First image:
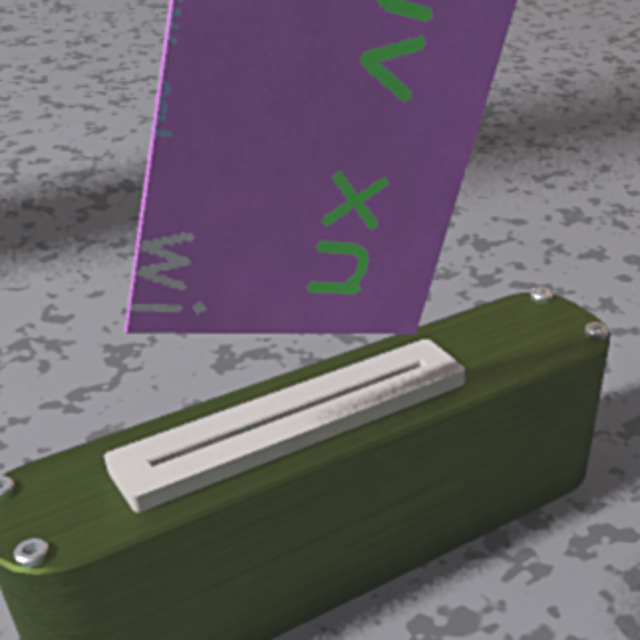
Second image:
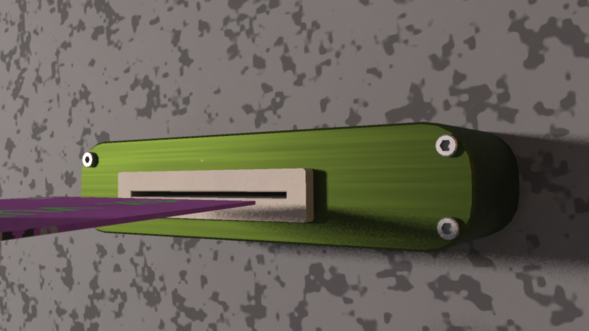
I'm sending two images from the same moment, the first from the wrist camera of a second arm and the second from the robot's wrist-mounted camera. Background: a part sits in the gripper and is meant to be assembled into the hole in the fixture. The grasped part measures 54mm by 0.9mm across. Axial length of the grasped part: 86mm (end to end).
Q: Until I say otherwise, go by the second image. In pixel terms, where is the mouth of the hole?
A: (201, 194)

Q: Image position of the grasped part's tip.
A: (151, 200)

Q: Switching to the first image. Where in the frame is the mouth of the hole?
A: (296, 409)

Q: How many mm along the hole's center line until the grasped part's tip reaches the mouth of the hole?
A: 16.6 mm

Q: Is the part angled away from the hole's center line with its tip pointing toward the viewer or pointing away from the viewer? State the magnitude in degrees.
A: 8° toward

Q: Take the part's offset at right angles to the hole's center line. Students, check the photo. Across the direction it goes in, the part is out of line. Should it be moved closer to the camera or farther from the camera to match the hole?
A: Farther

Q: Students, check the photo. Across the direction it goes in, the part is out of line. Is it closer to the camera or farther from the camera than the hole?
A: Closer

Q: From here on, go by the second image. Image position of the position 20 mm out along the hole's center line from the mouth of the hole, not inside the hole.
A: (145, 197)

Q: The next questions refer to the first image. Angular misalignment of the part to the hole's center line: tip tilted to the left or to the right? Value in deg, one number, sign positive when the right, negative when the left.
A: -16

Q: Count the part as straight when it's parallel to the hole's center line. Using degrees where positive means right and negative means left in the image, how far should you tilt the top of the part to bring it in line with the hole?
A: -16°

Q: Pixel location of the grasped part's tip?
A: (285, 333)

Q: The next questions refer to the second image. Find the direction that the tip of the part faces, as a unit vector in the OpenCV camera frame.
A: [0.26, 0.02, 0.96]

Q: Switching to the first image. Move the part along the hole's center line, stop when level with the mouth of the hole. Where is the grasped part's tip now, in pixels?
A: (292, 414)

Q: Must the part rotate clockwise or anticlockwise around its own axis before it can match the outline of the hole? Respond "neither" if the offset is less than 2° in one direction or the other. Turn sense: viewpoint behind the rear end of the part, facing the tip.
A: neither

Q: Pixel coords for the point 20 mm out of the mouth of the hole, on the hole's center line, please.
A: (289, 310)

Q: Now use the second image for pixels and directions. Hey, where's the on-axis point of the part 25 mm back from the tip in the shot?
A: (93, 205)

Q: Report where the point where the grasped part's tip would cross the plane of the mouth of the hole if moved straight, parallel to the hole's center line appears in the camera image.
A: (197, 197)

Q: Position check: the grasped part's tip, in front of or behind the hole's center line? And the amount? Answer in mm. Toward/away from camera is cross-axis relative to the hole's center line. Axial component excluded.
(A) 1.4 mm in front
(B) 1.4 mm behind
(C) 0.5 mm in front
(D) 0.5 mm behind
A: B

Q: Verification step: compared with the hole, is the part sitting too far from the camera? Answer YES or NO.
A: YES
